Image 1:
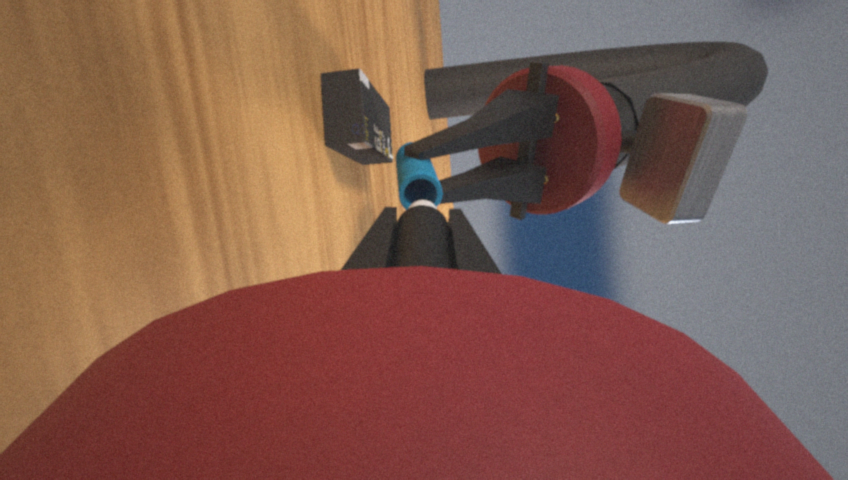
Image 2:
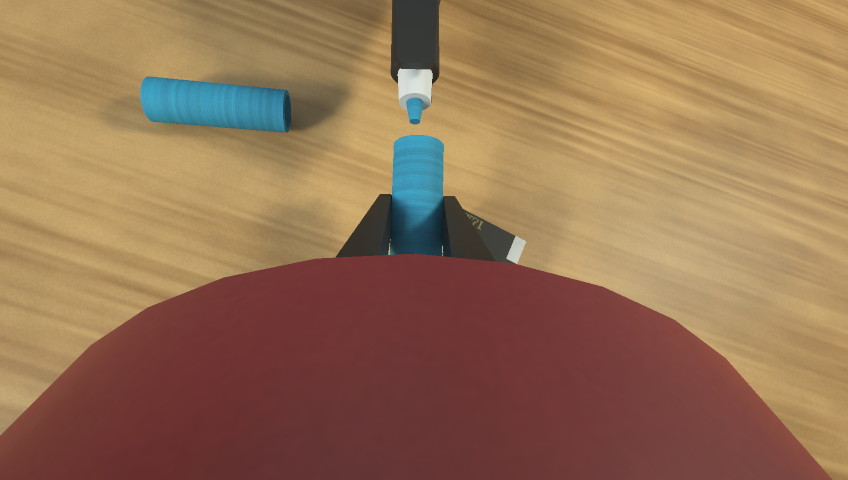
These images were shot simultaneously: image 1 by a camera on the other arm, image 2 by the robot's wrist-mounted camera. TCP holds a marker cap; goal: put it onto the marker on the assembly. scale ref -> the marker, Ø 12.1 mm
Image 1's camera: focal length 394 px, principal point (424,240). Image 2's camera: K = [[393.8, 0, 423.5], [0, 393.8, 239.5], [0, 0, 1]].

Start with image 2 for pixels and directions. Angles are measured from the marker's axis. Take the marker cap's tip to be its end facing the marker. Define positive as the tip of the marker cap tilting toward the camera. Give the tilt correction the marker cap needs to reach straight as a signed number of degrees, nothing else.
-5
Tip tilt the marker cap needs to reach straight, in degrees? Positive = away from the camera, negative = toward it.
+5°
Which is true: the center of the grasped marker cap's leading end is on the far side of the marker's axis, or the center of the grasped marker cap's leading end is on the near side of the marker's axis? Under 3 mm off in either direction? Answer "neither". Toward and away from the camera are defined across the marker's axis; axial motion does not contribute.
neither
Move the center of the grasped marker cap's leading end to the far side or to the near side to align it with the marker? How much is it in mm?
near side, 1.0 mm
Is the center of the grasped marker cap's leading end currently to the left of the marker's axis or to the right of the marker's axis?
right
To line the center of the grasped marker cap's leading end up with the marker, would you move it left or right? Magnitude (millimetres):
left, 1.4 mm
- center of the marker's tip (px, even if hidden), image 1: (422,206)
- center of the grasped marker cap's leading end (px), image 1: (420,194)
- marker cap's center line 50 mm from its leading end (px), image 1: (412,159)
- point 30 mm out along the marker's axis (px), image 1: (423,178)
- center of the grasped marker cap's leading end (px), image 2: (418,144)
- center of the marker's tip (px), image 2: (414,121)
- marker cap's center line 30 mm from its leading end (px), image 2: (416,233)
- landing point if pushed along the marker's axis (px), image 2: (418,123)
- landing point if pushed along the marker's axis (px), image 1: (420,202)
